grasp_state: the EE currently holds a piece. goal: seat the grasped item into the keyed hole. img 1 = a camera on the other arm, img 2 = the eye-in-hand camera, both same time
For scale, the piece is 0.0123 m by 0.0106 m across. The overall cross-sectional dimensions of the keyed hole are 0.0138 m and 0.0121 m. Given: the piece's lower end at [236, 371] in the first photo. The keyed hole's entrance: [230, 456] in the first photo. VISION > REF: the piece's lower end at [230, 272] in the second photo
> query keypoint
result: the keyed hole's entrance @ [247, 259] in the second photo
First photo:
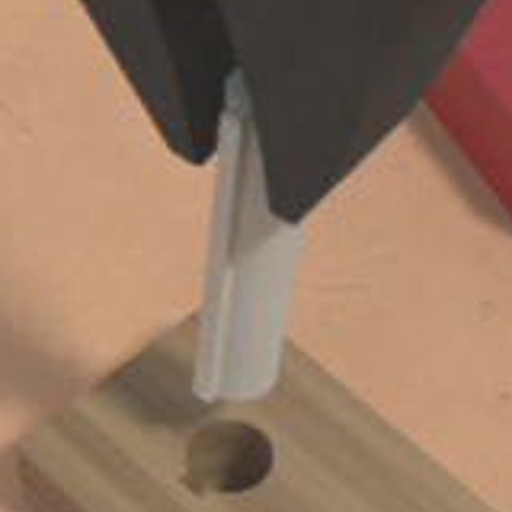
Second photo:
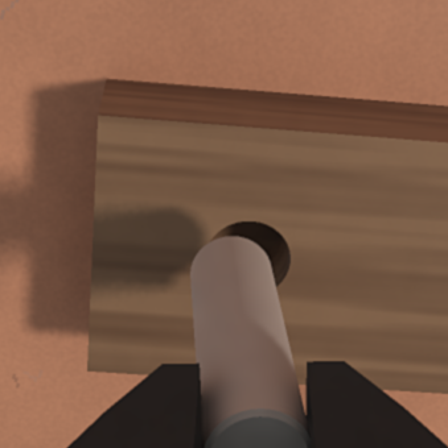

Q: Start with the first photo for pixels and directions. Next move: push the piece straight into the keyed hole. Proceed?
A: No. Tilt the piece's tail end 4.7° left and 2.2° to the near side, pivoting on its leading end. Roll it 3.7° clockwise, as seen from its tail end. Move the piece 1 mm left and 5 mm to the near side. Then guide it straight in.
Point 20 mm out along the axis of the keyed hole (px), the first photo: [230, 363]
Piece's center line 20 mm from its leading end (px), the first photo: [251, 262]
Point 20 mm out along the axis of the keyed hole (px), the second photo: [253, 331]
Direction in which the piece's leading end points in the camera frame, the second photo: [-0.07, -0.37, 0.93]
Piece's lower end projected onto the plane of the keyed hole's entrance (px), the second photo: [229, 232]
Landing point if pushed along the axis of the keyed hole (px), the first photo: [236, 426]
